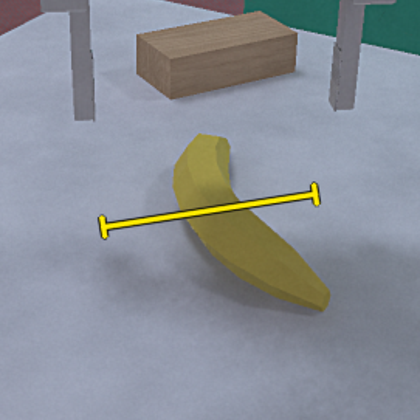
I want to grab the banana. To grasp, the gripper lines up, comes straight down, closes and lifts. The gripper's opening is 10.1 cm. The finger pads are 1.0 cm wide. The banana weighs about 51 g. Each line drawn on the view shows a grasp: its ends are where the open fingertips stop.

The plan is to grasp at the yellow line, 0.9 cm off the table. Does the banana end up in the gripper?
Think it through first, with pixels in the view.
Open fingertips: [103, 227] and [315, 194]
Way in: clear.
The fingers overlap it by 1.4 cm from their tips.
Width at the pads: 2.7 cm
Once gripped, the pads press on it head-on.
Weight: about 51 g
Center of mass: [223, 207], 0.7 cm horizontally from the middle of where it's gripped
The pads can hold that.
Answer: Yes.
